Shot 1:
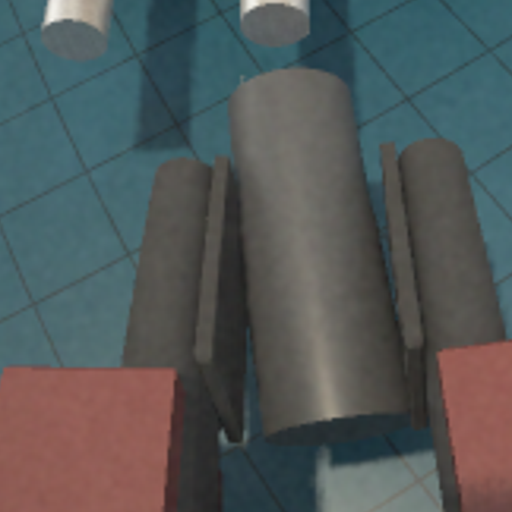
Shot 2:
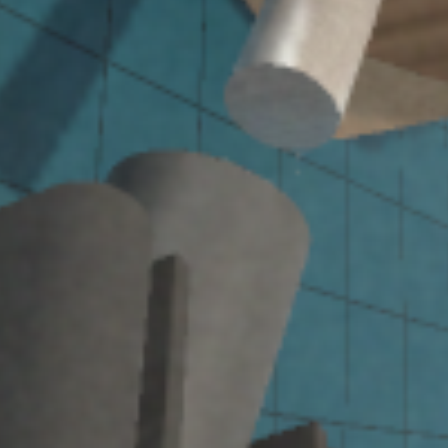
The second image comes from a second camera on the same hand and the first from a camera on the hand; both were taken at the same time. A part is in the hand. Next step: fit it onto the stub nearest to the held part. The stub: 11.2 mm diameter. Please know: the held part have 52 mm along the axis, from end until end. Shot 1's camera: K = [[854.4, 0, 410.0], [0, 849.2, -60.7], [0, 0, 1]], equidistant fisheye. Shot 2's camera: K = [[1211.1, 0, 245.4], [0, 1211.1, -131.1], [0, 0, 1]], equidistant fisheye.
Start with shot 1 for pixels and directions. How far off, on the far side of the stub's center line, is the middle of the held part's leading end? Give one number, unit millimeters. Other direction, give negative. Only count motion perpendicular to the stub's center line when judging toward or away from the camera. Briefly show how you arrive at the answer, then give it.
Shot 1: leading end at [289, 102], stub at [275, 25]
Shot 2: leading end at [207, 215], stub at [281, 108]
Let g be the gap along the axis, d the offset away from shot 1's camera, and s the offset to the right in shot 1
s ≈ 1.9 mm
In shot 1 it looks 12.0 mm out along the axis: 0.78 g + 0.62 d - 0.01 s = 12.0
In shot 2 it looks -2.6 mm across the axis (right is positive): -0.79 d + 0.61 s = -2.6
Solving: g = 11.6 mm, d = 4.8 mm
So: 4.8

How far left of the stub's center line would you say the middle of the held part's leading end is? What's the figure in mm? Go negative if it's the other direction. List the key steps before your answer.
Leading end at [289, 102], stub at [275, 25]
Gap along the axis ≈ 11.5 mm
Pushed straight on, it lands at [287, 43]
Its miss has a component of 11.9 px right
Scale that way ≈ 6.2 px/mm
Offset = 11.9 / 6.2 = 1.9 mm
So: -1.9

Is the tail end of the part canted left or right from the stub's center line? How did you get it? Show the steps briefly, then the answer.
Leading end at [289, 102]
50 mm back along its center line: [339, 420]
If it were straight, that would be at [306, 422]
The difference has a component of 33.1 px right
At about 7.88 px/mm, that's 33.1 / 7.88 = 4.2 mm
Its tail end leans asin(4.2 / 50) = 5° that way, so its leading end points left
So: Right
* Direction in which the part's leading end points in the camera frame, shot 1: [-0.19, -0.72, 0.66]
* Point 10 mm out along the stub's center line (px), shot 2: [250, 186]
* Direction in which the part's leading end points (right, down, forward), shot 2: [0.27, -0.61, 0.74]
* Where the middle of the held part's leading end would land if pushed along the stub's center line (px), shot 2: [244, 127]

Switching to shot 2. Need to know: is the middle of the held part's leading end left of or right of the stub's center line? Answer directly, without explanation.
Left

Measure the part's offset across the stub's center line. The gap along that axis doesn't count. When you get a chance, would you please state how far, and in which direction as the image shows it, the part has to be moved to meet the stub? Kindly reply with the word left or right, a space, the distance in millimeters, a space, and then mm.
right 2.5 mm
